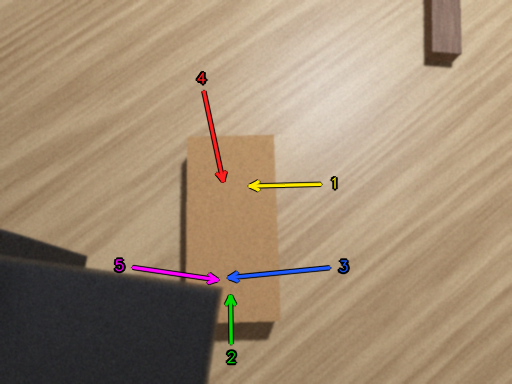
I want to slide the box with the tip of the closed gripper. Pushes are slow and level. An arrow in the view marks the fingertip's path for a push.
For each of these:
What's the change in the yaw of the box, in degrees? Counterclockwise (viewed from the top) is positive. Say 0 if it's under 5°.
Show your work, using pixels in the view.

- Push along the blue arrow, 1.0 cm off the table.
Center of mass: [233, 226]
Path: [329, 267] to [229, 277]
Looking along the push, its line passes 4.0 cm left of the center of mass.
Pushing on the left turns it clockwise.
Answer: -27
